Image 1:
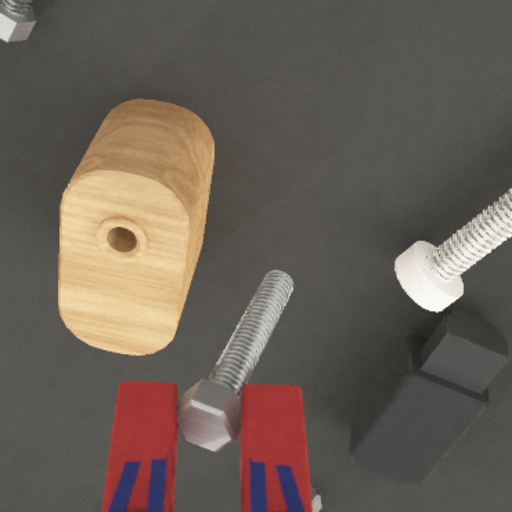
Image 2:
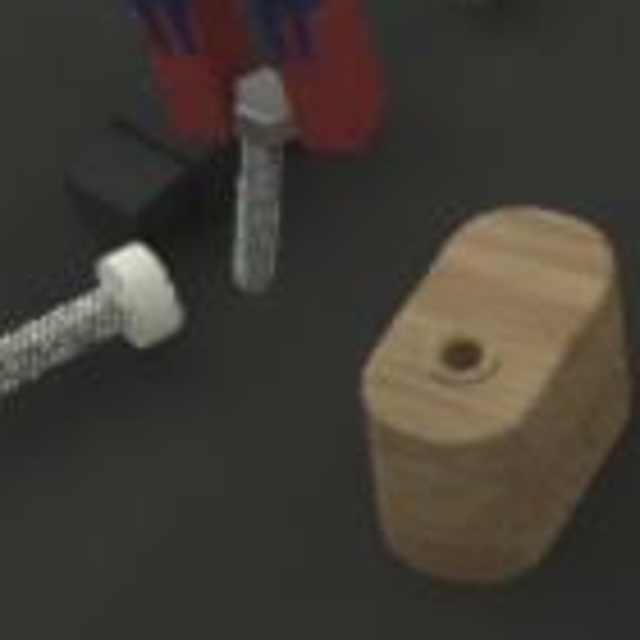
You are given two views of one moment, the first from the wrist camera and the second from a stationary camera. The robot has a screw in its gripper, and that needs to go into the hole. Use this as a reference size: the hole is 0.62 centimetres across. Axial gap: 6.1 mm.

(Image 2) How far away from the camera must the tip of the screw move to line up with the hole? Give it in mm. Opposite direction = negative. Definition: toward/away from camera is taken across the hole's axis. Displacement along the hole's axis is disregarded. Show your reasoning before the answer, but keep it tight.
Image 2: tip at [252, 275], hole at [461, 351]
Image 1: tip at [279, 282], hole at [120, 242]
Let g be the gap along the axis, d the offset away from image 2's camera, and s the offset to the right in image 2
s ≈ -28.4 mm
In image 2 it looks 14.9 mm out along the axis: 0.69 g + 0.72 d + 0.02 s = 14.9
In image 1 it looks 30.5 mm across the axis (right is positive): 0.76 d - 0.65 s = 30.5
Solving: g = 5.9 mm, d = 15.8 mm
Answer: -15.8
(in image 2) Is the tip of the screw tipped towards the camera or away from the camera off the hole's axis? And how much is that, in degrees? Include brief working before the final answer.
Tip at [252, 275]
30 mm back along its center line: [264, 140]
If it were straight, that would be at [227, 127]
The difference has a component of 15.1 px towards the camera
At about 4.85 px/mm, that's 15.1 / 4.85 = 3.1 mm
Its back end leans asin(3.1 / 30) = 6° that way, so its tip points away from the camera
Answer: 6° away
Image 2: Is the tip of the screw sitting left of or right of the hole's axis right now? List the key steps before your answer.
Tip at [252, 275], hole at [461, 351]
Gap along the axis ≈ 6.1 mm
Pushed straight in, it lands at [257, 304]
Its miss has a component of 194.8 px left
Scale that way ≈ 6.86 px/mm
Offset = 194.8 / 6.86 = 28.4 mm
Answer: left
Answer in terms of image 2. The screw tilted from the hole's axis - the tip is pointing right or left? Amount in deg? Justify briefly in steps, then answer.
Tip at [252, 275]
30 mm back along its center line: [264, 140]
If it were straight, that would be at [227, 127]
The difference has a component of 34.3 px right
At about 7.05 px/mm, that's 34.3 / 7.05 = 4.9 mm
Its back end leans asin(4.9 / 30) = 9° that way, so its tip points left
Answer: 9° left
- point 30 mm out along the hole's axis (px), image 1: [77, 343]
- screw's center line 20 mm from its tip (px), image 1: [244, 348]
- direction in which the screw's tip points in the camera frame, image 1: [0.37, -0.51, 0.78]
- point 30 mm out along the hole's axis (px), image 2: [442, 204]
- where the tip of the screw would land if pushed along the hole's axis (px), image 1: [282, 262]
